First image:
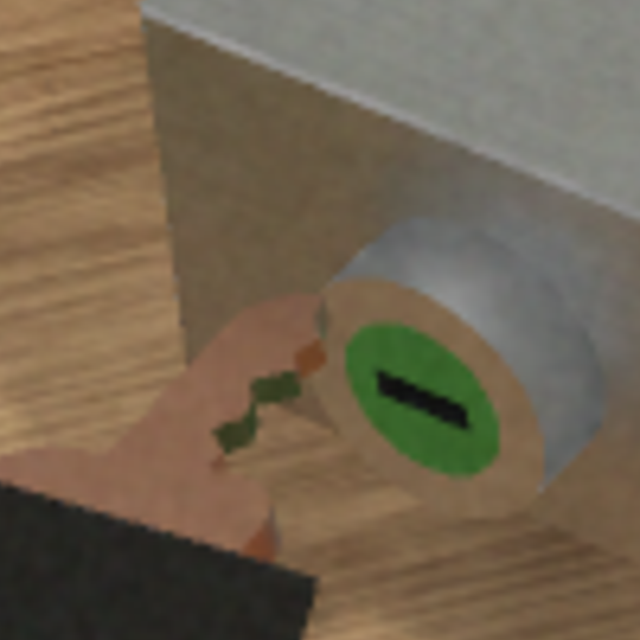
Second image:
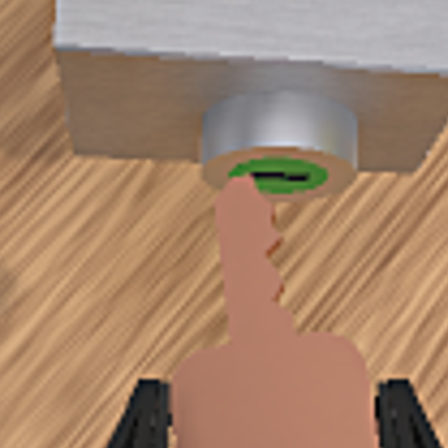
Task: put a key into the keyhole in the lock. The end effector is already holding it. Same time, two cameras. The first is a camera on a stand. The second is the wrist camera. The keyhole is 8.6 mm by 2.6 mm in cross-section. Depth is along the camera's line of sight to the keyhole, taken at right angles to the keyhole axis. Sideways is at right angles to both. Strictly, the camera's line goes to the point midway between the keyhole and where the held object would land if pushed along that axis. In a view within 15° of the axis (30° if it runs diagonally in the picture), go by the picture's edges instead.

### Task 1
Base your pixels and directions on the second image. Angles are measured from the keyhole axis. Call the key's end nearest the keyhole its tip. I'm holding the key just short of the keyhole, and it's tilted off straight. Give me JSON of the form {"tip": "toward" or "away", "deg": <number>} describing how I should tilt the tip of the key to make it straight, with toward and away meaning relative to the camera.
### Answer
{"tip": "toward", "deg": 4}

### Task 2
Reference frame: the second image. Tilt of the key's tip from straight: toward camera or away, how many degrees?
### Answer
Away, 4°

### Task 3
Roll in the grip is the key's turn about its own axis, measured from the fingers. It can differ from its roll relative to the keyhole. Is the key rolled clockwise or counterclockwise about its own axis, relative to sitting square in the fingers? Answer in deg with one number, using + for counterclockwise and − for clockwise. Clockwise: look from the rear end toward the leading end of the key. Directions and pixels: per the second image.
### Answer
+5

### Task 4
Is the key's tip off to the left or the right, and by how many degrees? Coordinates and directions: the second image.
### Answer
The left, 8°

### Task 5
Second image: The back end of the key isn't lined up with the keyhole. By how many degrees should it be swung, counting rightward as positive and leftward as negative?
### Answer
-8°

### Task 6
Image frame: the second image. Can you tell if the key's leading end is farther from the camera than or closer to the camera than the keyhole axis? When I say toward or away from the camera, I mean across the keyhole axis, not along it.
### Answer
closer

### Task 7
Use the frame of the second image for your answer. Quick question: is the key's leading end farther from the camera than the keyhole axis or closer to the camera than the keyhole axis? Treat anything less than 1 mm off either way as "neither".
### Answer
closer

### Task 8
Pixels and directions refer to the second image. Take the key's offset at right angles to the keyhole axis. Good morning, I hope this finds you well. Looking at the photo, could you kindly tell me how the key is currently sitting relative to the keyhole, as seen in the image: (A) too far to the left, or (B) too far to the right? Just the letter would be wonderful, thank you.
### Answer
A

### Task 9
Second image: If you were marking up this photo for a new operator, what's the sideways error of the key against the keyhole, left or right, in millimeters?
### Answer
Left, 4.9 mm

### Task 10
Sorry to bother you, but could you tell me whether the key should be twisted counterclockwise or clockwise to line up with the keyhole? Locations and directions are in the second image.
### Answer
Clockwise

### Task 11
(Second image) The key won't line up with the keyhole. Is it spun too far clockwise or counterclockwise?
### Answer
It's spun 11° too far counterclockwise.

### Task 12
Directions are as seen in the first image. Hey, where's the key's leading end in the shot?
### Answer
(313, 307)

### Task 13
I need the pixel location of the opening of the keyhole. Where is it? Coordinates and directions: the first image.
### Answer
(422, 399)

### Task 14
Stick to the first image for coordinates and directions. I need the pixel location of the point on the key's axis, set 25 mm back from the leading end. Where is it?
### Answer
(142, 493)

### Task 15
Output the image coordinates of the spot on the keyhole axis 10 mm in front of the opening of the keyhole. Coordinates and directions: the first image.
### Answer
(344, 475)

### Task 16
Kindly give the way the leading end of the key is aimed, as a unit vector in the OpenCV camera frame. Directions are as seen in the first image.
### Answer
[0.36, -0.57, 0.74]

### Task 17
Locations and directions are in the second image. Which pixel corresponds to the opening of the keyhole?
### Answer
(278, 176)

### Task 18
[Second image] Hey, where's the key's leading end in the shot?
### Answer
(243, 179)

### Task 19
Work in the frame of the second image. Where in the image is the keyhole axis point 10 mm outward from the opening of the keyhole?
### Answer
(277, 242)

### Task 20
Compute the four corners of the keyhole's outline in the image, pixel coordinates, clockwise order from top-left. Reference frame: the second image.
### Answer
(249, 171), (309, 174), (306, 180), (248, 177)

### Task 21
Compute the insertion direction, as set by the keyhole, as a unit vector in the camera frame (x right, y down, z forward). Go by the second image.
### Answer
[0.02, -0.97, 0.23]

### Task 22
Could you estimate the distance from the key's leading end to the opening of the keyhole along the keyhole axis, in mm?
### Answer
4.5 mm

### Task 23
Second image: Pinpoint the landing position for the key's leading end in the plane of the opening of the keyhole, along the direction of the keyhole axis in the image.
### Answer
(243, 147)

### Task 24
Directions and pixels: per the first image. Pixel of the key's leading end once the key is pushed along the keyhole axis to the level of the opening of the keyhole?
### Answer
(349, 273)
